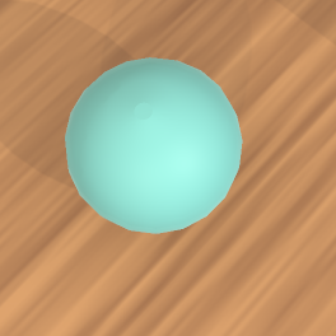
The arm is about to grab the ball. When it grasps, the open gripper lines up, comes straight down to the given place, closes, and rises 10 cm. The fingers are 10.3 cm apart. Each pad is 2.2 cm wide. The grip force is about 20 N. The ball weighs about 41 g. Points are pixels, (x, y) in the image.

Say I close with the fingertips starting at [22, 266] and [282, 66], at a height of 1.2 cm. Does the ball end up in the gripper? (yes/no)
yes
